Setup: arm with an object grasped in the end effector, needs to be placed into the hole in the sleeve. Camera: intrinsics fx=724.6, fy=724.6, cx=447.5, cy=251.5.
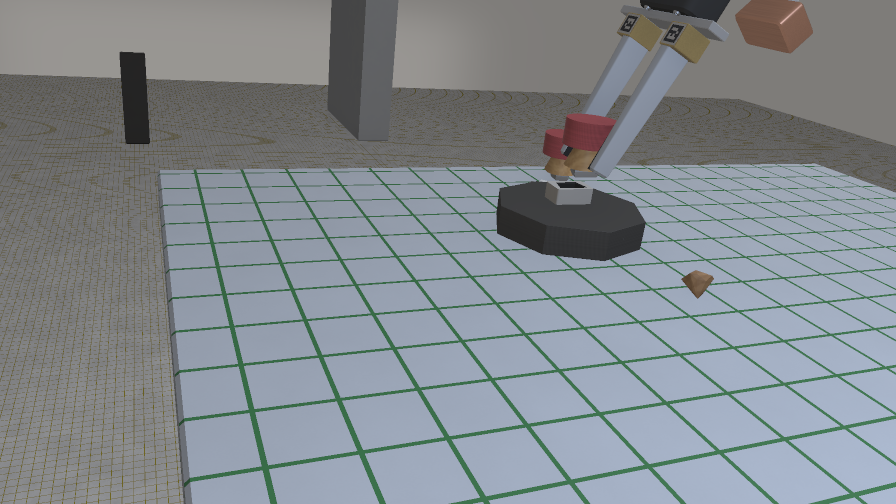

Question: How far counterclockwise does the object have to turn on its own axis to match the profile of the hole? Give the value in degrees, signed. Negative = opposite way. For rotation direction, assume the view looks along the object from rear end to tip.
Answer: 0
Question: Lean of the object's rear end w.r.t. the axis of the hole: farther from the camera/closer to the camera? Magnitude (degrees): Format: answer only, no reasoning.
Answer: 0°
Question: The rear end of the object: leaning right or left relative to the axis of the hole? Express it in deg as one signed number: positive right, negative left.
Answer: 0
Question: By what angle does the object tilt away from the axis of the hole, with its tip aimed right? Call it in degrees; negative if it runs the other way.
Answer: 0
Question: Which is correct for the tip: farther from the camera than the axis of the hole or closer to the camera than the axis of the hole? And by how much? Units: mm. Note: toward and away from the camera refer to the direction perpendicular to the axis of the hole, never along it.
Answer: Can't tell exactly from this view: somewhere between 4 mm closer and 8 mm farther. I'd look again from closer, or from another side.
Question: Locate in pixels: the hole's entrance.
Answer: (570, 185)
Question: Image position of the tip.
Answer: (582, 175)
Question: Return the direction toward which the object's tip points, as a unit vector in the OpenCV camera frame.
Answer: [-0.11, 0.92, 0.37]
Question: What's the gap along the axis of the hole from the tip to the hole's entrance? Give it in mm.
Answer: 8 mm
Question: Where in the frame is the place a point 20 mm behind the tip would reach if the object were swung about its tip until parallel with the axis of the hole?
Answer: (587, 148)
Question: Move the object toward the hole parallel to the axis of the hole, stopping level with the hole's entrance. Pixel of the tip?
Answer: (580, 185)
